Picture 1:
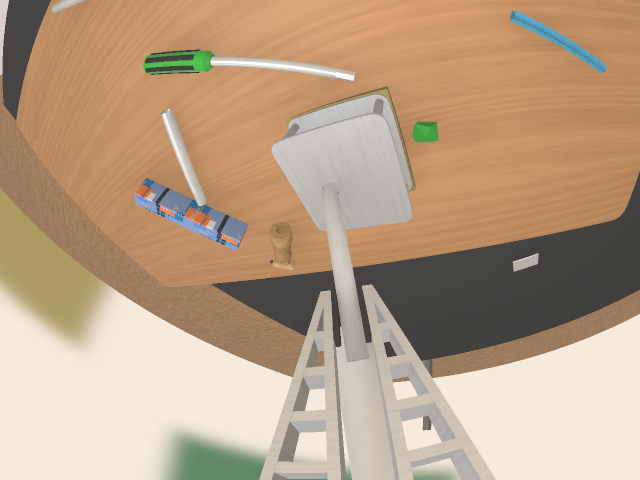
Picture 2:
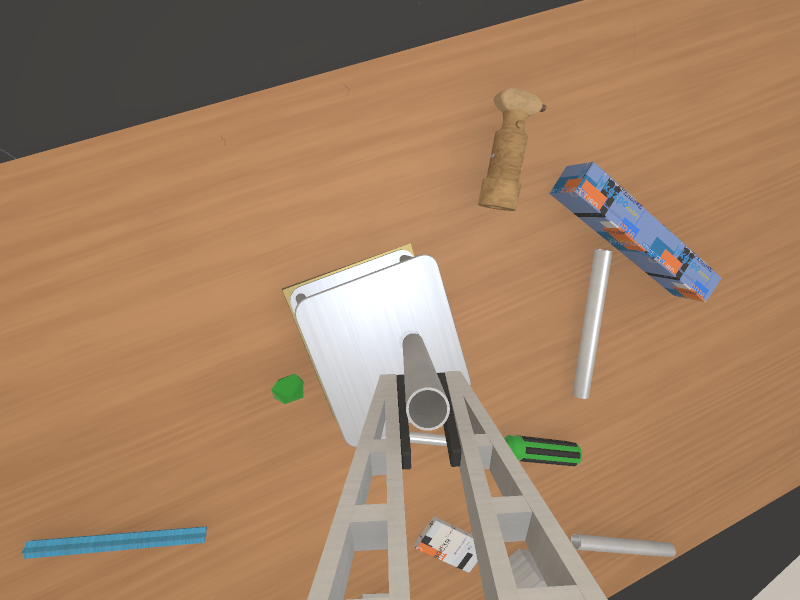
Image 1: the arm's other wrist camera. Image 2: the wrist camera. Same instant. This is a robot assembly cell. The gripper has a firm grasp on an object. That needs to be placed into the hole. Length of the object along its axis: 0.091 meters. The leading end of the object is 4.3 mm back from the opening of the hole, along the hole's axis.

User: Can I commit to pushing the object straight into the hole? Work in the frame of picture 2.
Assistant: No. Tilt the object's rear end 18.5° right and 8.8° down in the image, pivoting on its leading end. Then guide it straight in.
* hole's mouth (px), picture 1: [331, 189]
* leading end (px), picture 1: [329, 193]
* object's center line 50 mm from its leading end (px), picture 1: [343, 273]
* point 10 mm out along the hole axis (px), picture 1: [327, 200]
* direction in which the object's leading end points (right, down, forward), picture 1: [-0.14, -0.84, 0.52]
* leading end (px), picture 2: [413, 343]
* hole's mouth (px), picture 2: [409, 341]
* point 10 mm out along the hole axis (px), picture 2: [417, 347]
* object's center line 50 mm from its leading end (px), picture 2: [418, 368]
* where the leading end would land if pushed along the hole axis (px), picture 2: [409, 341]
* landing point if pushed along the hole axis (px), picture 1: [331, 189]
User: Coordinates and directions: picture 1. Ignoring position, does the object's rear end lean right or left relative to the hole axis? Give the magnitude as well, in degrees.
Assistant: right, 20.4°
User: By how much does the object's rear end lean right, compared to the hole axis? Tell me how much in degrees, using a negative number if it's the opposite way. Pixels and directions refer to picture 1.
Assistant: 20.4
